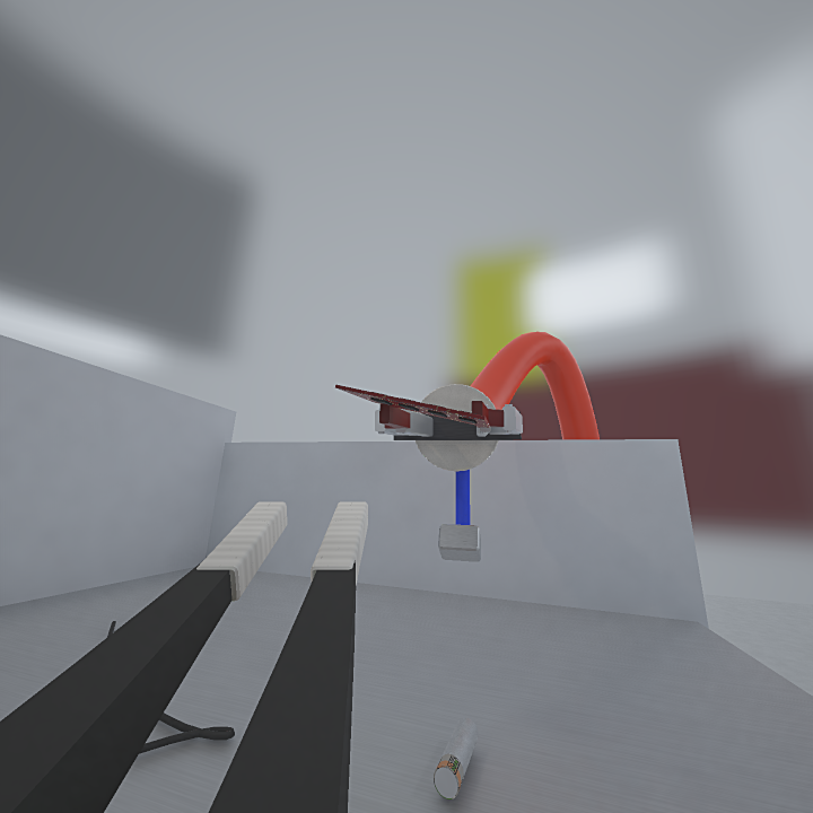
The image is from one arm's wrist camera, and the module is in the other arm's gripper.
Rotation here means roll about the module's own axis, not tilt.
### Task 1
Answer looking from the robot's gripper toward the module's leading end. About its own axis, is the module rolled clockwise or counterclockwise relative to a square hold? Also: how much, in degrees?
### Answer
Counterclockwise, 14°
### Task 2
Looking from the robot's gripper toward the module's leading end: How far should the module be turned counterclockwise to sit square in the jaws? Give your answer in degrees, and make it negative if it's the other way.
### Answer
-14
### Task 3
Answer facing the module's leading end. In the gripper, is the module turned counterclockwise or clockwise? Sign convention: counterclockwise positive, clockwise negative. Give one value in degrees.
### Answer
-14
